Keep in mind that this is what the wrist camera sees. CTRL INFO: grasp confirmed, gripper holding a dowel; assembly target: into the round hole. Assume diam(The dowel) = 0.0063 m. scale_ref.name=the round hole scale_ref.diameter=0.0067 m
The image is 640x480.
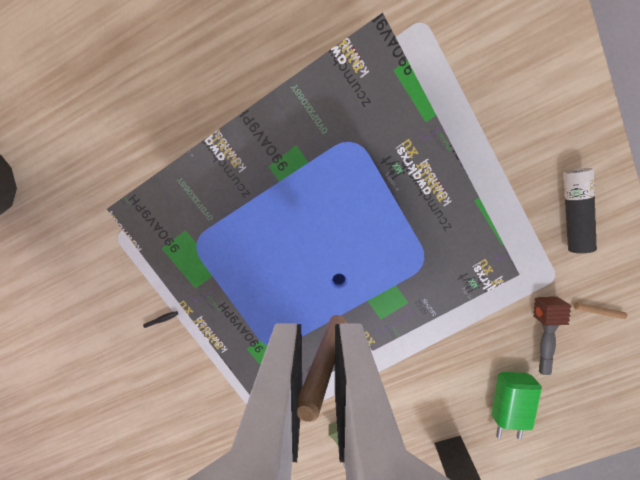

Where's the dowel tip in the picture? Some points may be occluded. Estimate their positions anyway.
(338, 321)

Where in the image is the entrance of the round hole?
(339, 280)

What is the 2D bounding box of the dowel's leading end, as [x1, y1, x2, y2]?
[332, 315, 344, 326]

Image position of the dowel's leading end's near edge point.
(338, 315)

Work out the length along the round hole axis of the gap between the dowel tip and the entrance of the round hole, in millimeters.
39 mm

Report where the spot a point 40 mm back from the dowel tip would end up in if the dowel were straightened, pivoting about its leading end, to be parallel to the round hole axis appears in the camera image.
(340, 398)

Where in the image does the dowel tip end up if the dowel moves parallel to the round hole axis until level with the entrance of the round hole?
(337, 282)

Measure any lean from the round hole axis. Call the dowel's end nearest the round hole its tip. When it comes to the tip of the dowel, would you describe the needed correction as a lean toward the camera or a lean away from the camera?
Away

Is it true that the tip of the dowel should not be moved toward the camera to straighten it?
Yes

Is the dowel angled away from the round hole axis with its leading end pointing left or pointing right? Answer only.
right

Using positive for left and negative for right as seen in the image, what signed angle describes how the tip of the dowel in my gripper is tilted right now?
-11°

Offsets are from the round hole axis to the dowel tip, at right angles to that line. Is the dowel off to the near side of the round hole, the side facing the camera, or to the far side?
far

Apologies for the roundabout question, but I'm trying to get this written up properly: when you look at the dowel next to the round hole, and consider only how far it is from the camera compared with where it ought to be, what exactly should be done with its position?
Move it closer to the camera

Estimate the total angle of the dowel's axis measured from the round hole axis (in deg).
11°
